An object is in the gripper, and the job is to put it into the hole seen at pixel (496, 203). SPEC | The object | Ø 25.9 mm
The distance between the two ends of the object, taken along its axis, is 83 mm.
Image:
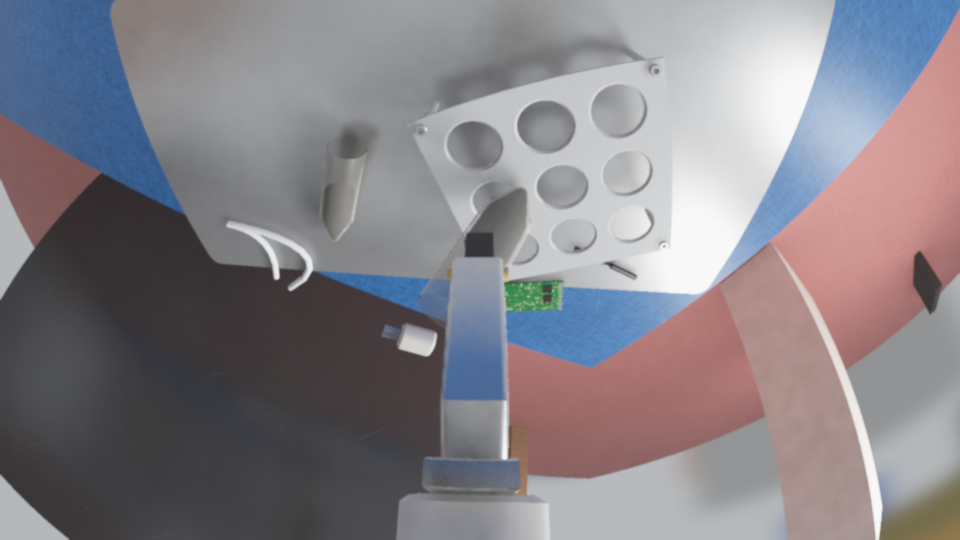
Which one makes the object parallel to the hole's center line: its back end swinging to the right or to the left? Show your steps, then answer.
Tip at (522, 191)
50 mm back along its center line: (482, 255)
If it were straight, that would be at (525, 257)
The difference has a component of 43.5 px to the left
At about 2.31 px/mm, that's 43.5 / 2.31 = 18.8 mm
Its back end leans asin(18.8 / 50) = 22° that way, so its tip points to the right
=> Right
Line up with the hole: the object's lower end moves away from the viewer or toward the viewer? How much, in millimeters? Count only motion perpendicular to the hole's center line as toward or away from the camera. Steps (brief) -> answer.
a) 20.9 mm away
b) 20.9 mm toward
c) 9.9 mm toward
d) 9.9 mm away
Tip at (522, 191), hole at (496, 203)
Gap along the axis ≈ 2.9 mm
Pushed straight in, it lands at (522, 188)
Its miss has a component of 14.8 px toward the viewer
Scale that way ≈ 1.49 px/mm
Offset = 14.8 / 1.49 = 9.9 mm
=> d
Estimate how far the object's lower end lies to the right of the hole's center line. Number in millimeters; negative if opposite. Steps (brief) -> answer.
Tip at (522, 191), hole at (496, 203)
Gap along the axis ≈ 2.9 mm
Pushed straight in, it lands at (522, 188)
Its miss has a component of 25.8 px to the right
Scale that way ≈ 1.82 px/mm
Offset = 25.8 / 1.82 = 14.2 mm
=> +14.2
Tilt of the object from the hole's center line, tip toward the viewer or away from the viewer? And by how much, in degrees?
Toward, 4 deg
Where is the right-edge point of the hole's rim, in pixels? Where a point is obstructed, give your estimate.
(521, 203)
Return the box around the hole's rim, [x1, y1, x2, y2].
[472, 182, 521, 222]
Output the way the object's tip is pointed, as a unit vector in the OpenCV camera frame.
[0.43, -0.71, 0.55]
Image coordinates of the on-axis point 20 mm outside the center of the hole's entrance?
(495, 225)
